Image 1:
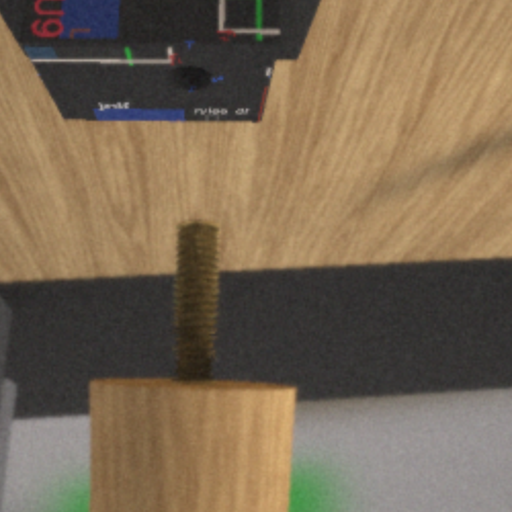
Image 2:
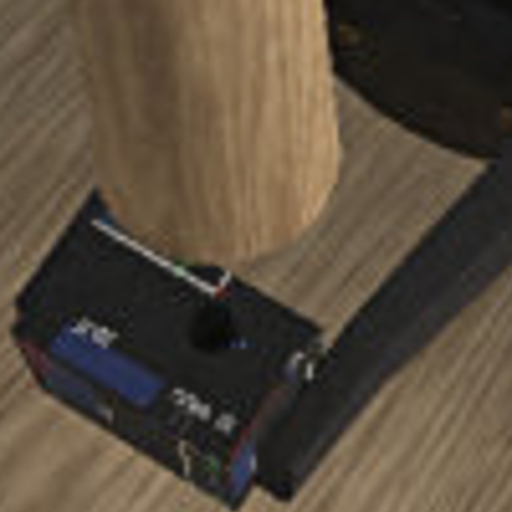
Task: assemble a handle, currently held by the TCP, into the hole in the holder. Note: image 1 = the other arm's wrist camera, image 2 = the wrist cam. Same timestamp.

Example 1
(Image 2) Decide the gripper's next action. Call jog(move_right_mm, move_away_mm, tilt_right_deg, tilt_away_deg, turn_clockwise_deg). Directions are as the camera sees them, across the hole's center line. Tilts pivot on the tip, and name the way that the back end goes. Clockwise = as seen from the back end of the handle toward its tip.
jog(-3.1, -1.1, 1, 0, 0)
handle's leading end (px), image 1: [198, 225]
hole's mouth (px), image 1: [189, 78]
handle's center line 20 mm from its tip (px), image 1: [193, 382]
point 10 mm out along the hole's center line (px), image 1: [188, 140]
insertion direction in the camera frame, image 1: [0.01, -0.96, 0.26]
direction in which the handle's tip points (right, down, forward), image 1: [0.03, -0.97, 0.25]
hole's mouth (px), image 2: [212, 328]
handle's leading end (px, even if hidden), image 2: [228, 240]
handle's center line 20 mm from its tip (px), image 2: [217, 153]
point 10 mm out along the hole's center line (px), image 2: [208, 298]
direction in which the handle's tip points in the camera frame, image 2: [0.04, 0.39, 0.92]
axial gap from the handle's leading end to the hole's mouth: 23 mm
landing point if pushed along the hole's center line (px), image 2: [235, 318]
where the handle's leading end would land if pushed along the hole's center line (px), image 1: [201, 68]
